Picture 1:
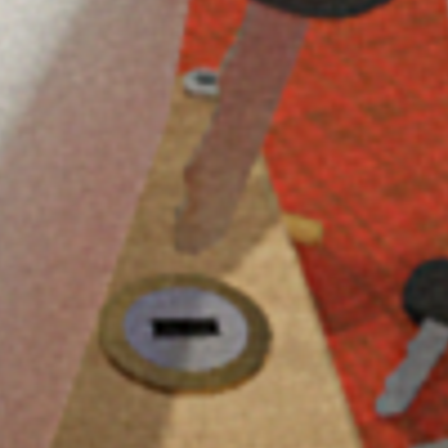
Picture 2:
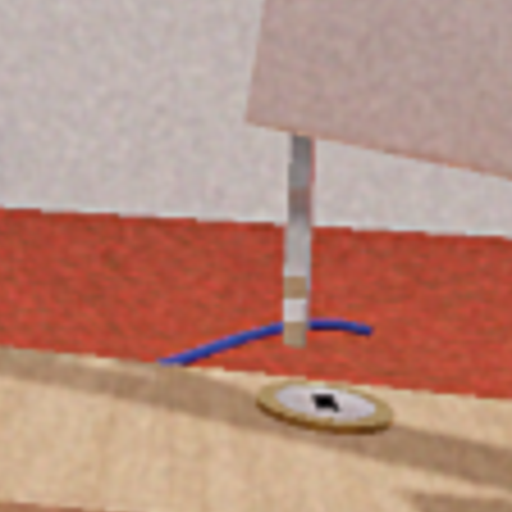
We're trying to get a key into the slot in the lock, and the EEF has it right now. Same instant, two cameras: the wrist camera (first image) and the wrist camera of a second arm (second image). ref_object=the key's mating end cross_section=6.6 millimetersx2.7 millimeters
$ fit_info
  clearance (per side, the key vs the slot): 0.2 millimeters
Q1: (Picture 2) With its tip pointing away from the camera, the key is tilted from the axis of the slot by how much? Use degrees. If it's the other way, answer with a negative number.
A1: -13
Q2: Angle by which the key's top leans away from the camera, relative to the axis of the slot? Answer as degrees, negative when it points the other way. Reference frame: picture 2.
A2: +13
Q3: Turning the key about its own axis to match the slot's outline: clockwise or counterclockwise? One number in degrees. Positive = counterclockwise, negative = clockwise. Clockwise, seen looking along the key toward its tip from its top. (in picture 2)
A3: +13
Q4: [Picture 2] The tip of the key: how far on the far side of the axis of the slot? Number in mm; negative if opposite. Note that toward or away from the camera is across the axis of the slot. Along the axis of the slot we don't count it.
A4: -0.6
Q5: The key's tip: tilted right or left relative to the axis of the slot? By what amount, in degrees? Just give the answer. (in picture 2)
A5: right, 5°
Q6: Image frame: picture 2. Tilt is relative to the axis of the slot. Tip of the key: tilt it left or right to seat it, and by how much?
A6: Left by 5°
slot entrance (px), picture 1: x=185, y=328
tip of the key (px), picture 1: x=184, y=246
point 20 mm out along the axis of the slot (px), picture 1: x=200, y=173
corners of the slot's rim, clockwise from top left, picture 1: x=149, y=319, x=216, y=316, x=221, y=336, x=153, y=339
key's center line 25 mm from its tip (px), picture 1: x=265, y=36
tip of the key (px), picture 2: x=293, y=345
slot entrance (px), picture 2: x=325, y=402
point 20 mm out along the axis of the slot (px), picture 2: x=346, y=250
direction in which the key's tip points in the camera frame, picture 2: [-0.05, 0.99, -0.10]
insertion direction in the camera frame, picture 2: [-0.12, 0.98, 0.15]
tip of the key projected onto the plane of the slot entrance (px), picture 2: x=286, y=398
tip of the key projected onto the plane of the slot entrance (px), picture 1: x=180, y=296
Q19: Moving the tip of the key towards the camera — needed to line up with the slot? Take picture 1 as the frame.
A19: yes
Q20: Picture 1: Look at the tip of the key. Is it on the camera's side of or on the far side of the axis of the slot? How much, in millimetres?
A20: far side, 4.9 mm
